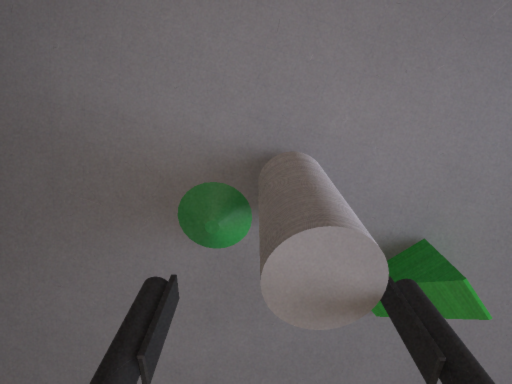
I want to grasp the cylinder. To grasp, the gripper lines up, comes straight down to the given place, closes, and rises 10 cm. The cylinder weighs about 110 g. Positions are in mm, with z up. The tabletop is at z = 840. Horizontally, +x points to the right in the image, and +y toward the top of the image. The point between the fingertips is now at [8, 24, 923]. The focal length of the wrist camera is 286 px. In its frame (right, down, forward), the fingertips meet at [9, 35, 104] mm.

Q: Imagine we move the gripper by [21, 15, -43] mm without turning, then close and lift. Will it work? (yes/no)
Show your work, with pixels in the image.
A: Open fingertips: [240, 200] and [393, 201]
Their height above the table: 40 mm
Way in: clear.
The fingers overlap it by 52 mm from their tips.
Width at the pads: 40 mm
Once gripped, the pads press on it about 5° from head-on.
Weight: about 110 g
Center of mass: [302, 217], 6 mm horizontally from the middle of where it's gripped
The pads can hold that.
Answer: yes

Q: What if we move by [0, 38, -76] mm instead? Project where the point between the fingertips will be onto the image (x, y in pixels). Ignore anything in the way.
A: [271, 140]

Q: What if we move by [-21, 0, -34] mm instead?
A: [230, 238]

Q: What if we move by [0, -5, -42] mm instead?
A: [273, 238]

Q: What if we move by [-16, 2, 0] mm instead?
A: [236, 283]

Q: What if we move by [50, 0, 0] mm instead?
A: [416, 286]

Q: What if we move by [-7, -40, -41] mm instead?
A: [259, 294]

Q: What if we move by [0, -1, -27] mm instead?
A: [275, 248]
